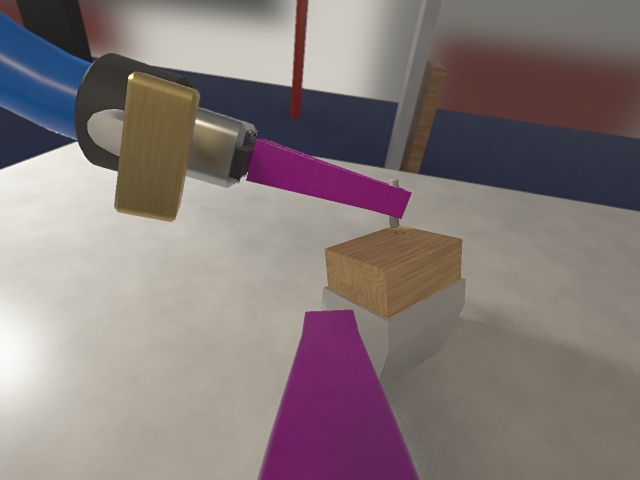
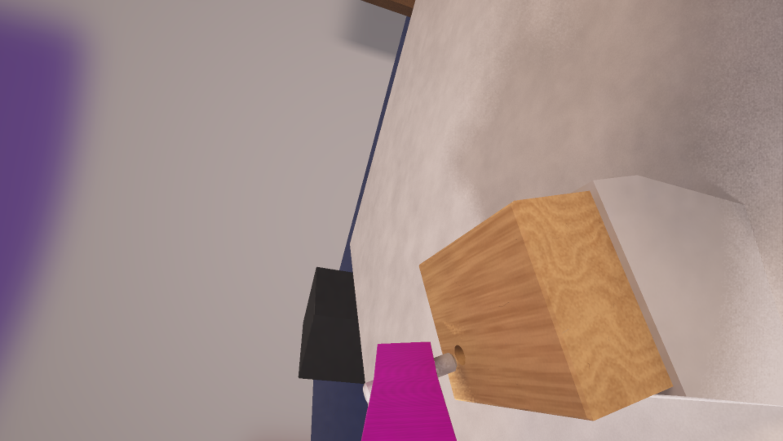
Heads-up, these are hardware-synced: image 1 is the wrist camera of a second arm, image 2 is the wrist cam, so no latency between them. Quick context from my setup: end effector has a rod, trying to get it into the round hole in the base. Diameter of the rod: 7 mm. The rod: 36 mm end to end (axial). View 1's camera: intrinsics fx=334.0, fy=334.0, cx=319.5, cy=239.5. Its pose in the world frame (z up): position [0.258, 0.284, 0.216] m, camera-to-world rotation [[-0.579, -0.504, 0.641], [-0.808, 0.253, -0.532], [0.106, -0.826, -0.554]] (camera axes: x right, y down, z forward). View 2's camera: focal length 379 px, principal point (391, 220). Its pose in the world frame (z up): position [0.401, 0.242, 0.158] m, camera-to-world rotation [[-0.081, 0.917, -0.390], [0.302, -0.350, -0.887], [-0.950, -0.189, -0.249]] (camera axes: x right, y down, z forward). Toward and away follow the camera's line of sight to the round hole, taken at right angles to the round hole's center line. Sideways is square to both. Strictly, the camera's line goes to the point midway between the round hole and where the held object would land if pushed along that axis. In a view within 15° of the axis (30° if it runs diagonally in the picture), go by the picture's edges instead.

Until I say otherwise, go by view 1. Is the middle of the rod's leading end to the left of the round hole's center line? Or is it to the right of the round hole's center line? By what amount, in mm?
3.9 mm left
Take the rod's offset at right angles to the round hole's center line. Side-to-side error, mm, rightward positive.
-3.9 mm
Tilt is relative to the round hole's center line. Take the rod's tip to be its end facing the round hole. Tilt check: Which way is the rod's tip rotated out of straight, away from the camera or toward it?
The tip is rotated 6.2° toward the camera.
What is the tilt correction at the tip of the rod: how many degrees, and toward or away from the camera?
6.2° away from the camera
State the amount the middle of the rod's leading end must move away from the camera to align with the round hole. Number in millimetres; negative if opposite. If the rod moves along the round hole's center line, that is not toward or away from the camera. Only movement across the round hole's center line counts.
+3.0
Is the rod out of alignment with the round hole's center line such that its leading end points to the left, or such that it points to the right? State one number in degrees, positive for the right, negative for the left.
-0.3
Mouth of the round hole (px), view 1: (399, 233)
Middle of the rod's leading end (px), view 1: (394, 227)
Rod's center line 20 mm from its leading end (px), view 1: (394, 200)
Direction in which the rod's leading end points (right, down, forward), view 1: [0.06, 0.98, 0.21]
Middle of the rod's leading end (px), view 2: (453, 360)
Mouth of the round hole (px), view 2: (459, 355)
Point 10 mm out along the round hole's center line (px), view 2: (437, 361)
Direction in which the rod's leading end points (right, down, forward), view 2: [0.93, -0.22, 0.31]
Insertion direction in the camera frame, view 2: [0.92, -0.12, 0.36]
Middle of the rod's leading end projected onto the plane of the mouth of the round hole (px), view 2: (466, 357)
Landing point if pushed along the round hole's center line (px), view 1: (394, 234)
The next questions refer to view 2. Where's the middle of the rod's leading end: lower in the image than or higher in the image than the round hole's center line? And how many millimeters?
1.4 mm lower
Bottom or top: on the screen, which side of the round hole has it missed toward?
bottom
